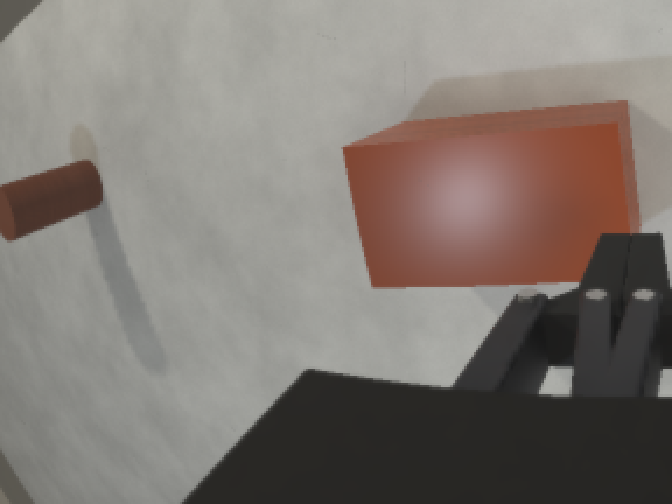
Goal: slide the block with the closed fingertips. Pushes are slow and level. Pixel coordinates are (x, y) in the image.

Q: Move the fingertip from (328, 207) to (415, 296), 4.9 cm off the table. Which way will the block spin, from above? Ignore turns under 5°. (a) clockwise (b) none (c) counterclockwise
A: c
